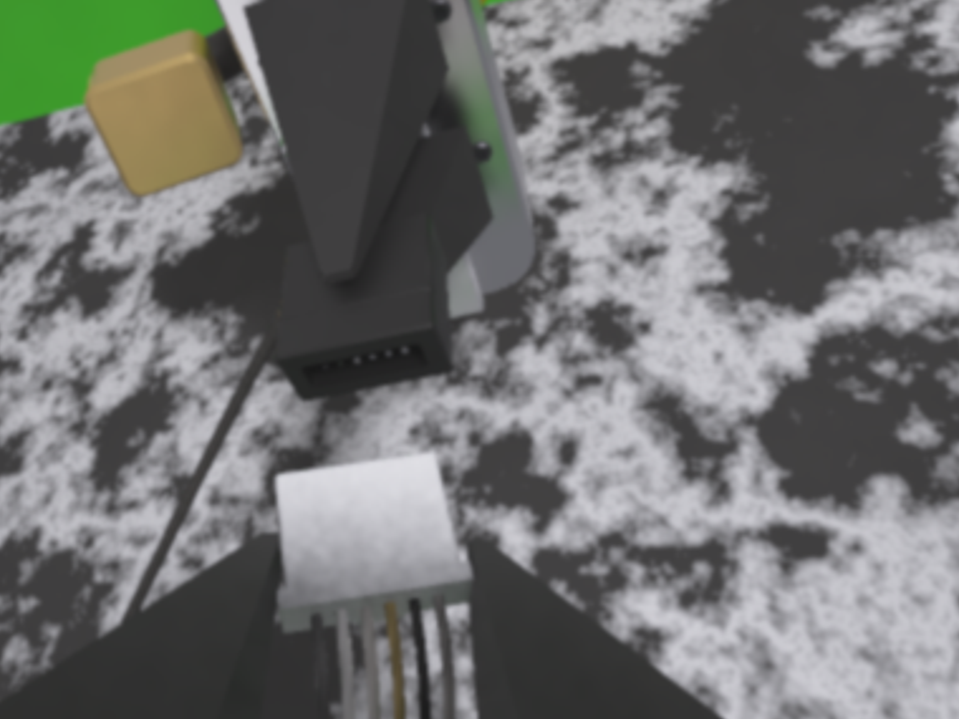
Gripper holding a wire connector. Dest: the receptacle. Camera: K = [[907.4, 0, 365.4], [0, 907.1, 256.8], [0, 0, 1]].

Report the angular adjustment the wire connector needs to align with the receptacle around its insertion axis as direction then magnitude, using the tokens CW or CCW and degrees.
CCW 17

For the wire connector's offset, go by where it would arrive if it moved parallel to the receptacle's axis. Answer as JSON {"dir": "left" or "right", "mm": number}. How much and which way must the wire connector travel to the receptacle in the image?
{"dir": "right", "mm": 0.7}

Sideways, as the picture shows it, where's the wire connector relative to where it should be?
Too far left

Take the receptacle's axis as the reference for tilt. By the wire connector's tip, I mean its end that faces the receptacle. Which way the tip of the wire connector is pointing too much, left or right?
It points too much to the left.

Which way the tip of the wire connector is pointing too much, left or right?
It points too much to the left.

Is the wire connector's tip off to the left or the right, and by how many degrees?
The left, 9°

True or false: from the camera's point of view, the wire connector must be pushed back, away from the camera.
True

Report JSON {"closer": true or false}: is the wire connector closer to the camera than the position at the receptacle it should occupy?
{"closer": true}

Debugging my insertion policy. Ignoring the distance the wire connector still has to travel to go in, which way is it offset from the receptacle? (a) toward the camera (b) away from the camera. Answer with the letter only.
a
